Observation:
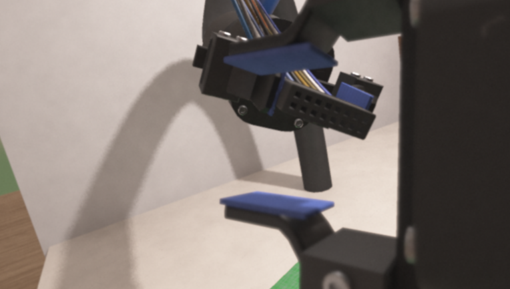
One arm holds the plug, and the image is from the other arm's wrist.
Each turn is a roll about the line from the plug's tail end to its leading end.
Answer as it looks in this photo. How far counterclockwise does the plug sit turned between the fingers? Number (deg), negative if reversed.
-5
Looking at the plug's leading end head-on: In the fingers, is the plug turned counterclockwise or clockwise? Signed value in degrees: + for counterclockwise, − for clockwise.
-5
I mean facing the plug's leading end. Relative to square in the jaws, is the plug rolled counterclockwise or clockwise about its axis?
Clockwise
